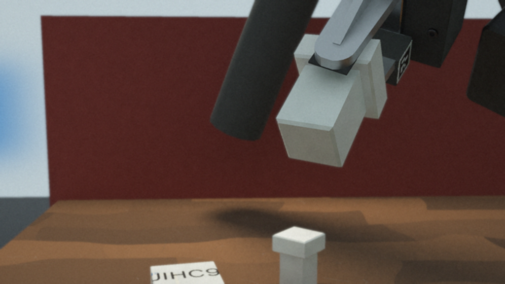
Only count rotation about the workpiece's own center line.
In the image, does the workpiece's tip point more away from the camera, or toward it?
toward

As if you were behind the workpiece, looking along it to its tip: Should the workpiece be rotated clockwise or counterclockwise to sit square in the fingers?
counterclockwise

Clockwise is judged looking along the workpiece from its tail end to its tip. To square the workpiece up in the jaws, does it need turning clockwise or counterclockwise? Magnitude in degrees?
counterclockwise, 9 deg

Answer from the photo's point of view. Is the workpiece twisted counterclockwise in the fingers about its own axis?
yes

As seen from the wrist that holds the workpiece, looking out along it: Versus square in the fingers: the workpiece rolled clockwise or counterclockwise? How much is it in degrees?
clockwise, 9 deg
